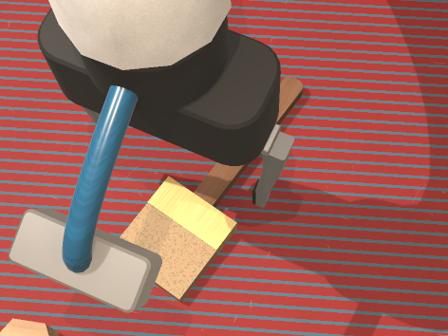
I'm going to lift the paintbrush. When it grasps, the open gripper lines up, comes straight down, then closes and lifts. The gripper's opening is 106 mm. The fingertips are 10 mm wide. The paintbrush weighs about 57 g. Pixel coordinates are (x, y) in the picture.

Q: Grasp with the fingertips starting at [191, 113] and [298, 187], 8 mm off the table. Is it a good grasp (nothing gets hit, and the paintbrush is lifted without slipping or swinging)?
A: Yes.
